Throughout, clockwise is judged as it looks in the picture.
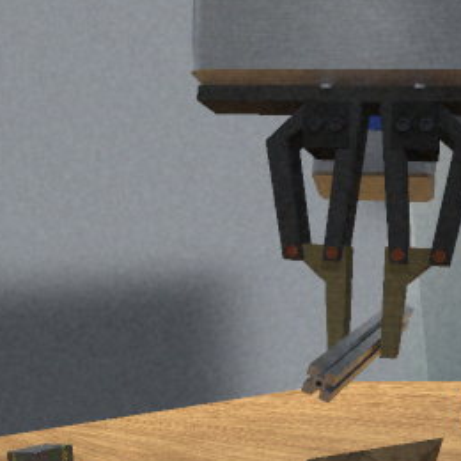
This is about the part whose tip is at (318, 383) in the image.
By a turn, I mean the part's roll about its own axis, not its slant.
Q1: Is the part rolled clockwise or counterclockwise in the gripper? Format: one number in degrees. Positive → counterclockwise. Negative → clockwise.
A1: -17

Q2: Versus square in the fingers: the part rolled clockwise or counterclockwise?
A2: Clockwise
